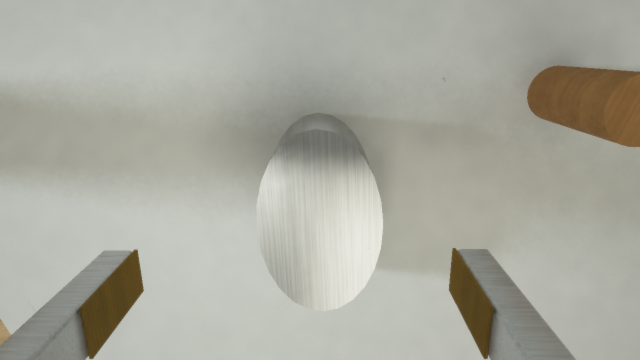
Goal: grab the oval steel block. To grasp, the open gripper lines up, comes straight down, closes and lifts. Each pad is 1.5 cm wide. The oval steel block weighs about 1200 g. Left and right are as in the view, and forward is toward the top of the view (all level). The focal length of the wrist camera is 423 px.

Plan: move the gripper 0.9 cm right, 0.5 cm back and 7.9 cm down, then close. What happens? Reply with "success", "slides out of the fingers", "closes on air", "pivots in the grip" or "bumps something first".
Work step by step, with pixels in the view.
Open fingertips: (225, 199) and (422, 198)
Their height above the table: 1.4 cm
Way in: clear.
The fingers overlap it by 3.0 cm from their tips.
Width at the pads: 5.3 cm
Once gripped, the pads press on it head-on.
Weight: about 1200 g
Center of mass: (320, 207), 0.1 cm horizontally from the middle of where it's gripped
The pads can hold that.
Answer: success

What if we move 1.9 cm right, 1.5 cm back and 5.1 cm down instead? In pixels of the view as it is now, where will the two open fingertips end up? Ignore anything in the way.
(235, 242) and (457, 242)

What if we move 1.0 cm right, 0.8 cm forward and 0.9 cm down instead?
(179, 235) and (476, 234)
